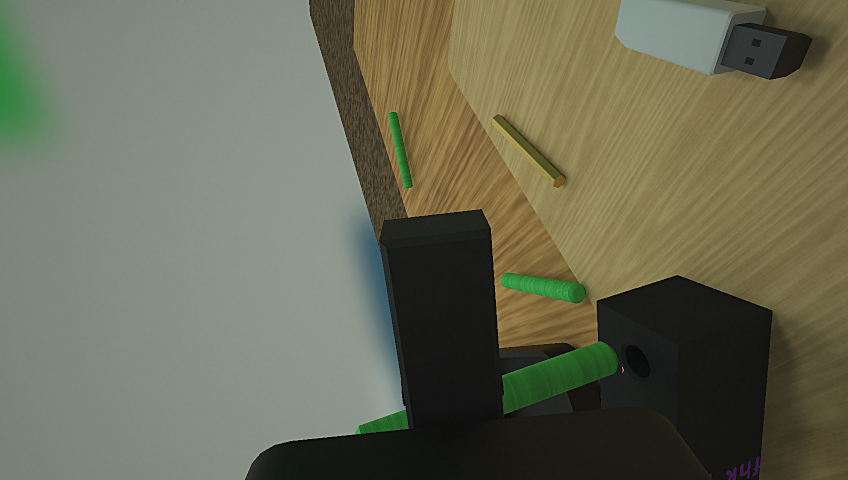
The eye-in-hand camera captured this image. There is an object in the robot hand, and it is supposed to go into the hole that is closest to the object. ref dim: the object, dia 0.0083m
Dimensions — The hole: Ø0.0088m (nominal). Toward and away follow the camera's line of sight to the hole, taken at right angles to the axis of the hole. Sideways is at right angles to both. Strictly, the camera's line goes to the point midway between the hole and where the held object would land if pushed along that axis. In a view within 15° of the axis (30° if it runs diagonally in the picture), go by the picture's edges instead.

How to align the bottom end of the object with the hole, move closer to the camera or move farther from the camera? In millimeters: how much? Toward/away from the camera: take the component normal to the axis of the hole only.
farther, 3.2 mm
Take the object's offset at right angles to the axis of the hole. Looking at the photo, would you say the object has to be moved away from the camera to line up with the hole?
Yes
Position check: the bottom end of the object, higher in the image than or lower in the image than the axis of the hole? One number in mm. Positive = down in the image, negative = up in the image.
-3.4
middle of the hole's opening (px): (634, 362)
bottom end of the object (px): (610, 355)
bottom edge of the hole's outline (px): (643, 379)
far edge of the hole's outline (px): (625, 365)
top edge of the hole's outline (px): (626, 346)
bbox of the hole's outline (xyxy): [622, 345, 647, 379]
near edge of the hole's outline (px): (644, 359)
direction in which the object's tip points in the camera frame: [0.94, -0.25, 0.23]
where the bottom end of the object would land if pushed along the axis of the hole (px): (635, 347)
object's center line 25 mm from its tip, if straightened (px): (522, 387)
